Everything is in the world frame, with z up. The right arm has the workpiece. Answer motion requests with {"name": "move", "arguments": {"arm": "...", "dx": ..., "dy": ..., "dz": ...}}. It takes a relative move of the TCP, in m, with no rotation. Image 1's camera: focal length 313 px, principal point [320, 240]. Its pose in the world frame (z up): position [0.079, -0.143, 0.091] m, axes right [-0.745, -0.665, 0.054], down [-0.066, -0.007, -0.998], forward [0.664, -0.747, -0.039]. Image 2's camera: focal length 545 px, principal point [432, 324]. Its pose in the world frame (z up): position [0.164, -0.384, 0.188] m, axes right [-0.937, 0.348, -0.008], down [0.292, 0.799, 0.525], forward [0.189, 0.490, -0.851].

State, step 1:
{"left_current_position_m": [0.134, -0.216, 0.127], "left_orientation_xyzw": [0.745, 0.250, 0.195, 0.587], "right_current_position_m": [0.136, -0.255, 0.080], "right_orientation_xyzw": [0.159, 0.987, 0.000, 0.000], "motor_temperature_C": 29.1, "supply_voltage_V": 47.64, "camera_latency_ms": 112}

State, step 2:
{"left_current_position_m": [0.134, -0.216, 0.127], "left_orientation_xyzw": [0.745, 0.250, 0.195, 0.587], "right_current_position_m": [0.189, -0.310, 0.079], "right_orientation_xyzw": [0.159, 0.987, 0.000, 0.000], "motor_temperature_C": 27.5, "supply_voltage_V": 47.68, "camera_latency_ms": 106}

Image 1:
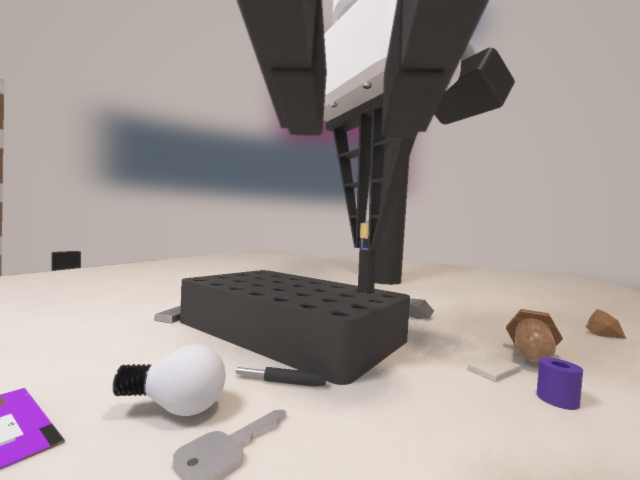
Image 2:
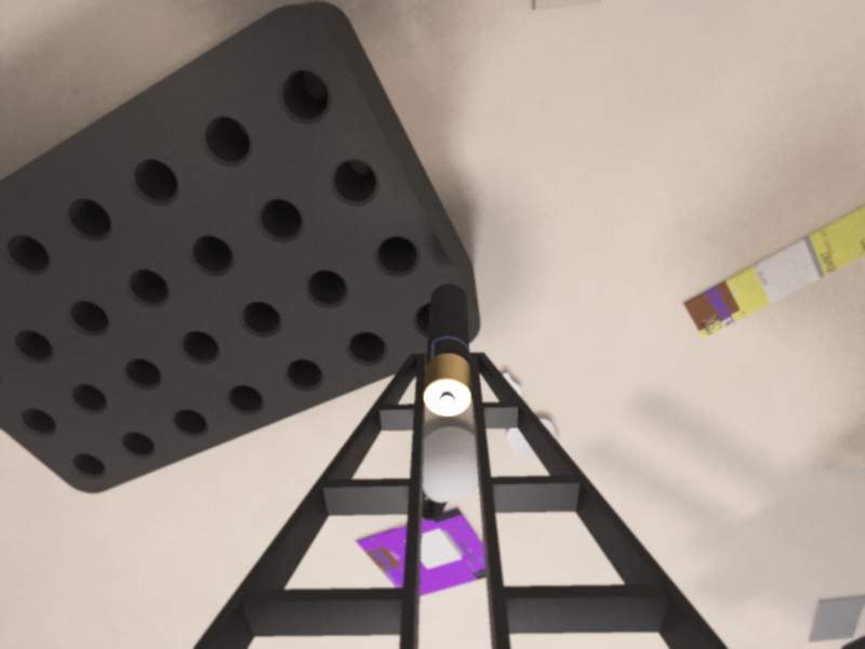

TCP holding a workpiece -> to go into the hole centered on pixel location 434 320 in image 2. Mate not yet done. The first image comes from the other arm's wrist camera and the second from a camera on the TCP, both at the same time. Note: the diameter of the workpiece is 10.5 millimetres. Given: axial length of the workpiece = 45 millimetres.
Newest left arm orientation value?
[0.745, 0.250, 0.195, 0.587]
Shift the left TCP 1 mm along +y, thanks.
{"name": "move", "arguments": {"arm": "left", "dx": 0.000, "dy": 0.001, "dz": 0.000}}
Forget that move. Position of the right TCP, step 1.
[0.136, -0.255, 0.080]
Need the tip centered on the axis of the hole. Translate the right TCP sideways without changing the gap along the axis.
{"name": "move", "arguments": {"arm": "right", "dx": 0.009, "dy": 0.013, "dz": 0.000}}
